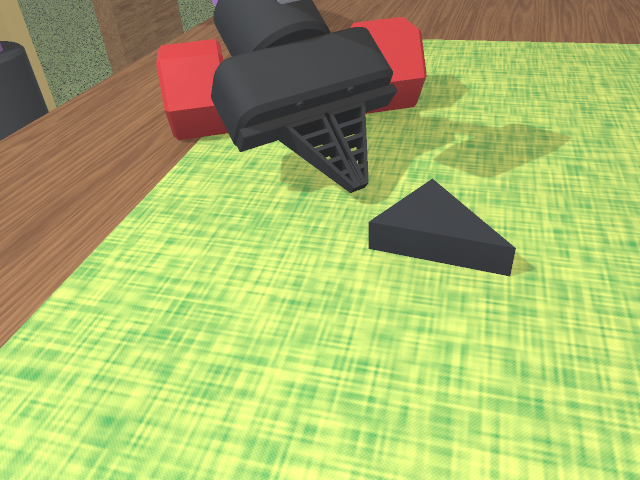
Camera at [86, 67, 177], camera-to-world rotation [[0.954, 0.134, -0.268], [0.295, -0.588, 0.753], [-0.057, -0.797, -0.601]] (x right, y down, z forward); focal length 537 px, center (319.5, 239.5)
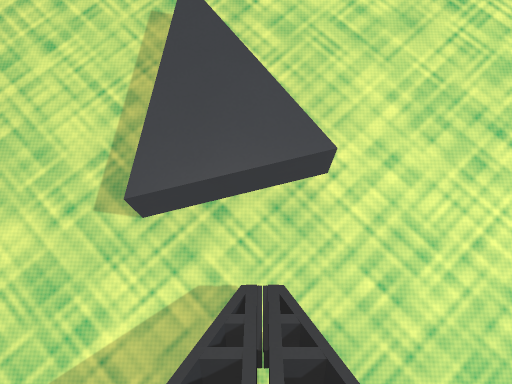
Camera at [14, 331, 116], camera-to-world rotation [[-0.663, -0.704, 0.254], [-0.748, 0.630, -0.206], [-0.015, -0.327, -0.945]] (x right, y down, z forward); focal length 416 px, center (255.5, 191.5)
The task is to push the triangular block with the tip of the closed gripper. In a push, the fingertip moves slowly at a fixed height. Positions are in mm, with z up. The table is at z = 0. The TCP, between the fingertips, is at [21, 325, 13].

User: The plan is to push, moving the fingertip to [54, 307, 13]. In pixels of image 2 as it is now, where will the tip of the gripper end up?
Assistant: [230, 156]

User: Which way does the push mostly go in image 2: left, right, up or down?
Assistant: up

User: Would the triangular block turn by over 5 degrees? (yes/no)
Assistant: no
